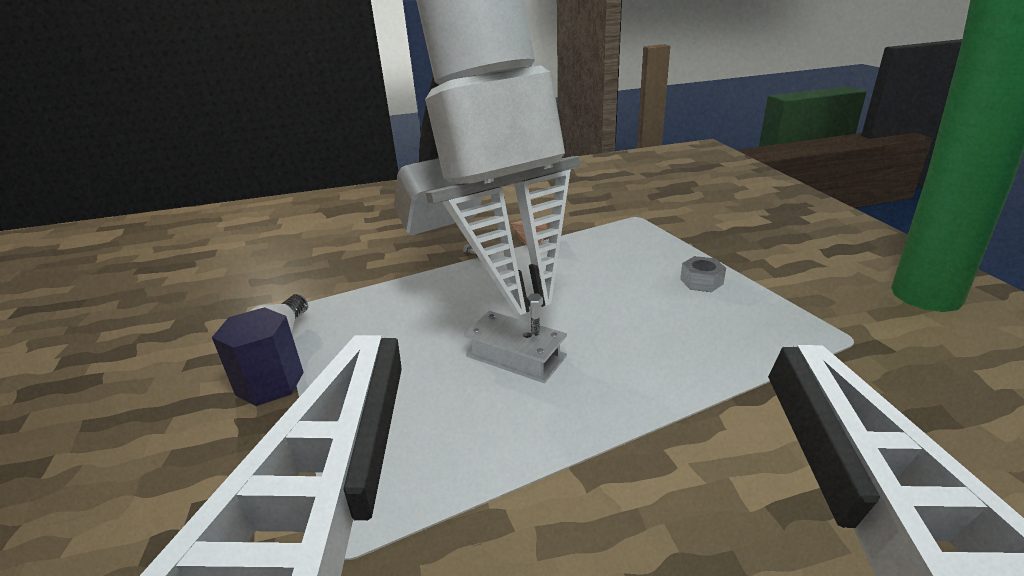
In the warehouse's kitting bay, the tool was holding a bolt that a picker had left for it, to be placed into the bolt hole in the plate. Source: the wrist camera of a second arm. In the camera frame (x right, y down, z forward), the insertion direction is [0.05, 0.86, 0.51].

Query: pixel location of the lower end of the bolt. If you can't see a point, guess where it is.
(535, 333)
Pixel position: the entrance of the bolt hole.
(527, 335)
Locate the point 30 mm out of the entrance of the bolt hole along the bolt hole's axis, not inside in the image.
(525, 291)
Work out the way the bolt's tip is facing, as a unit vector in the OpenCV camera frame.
[0.04, 0.81, 0.58]
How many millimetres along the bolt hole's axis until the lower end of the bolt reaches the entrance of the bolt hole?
6.5 mm
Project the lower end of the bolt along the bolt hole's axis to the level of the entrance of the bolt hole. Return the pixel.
(535, 342)
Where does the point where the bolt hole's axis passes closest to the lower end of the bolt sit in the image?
(526, 325)
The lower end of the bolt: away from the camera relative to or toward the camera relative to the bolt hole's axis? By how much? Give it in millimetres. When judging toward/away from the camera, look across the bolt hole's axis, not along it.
toward, 7.8 mm
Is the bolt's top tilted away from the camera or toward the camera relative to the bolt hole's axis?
toward
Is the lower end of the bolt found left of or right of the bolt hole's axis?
right
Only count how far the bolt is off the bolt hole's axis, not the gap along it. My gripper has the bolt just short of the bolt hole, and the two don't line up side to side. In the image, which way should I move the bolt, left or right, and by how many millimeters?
Left, 4.8 mm
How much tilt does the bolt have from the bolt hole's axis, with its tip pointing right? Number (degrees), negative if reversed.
-1
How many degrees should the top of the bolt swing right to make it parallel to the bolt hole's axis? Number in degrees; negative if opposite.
-1
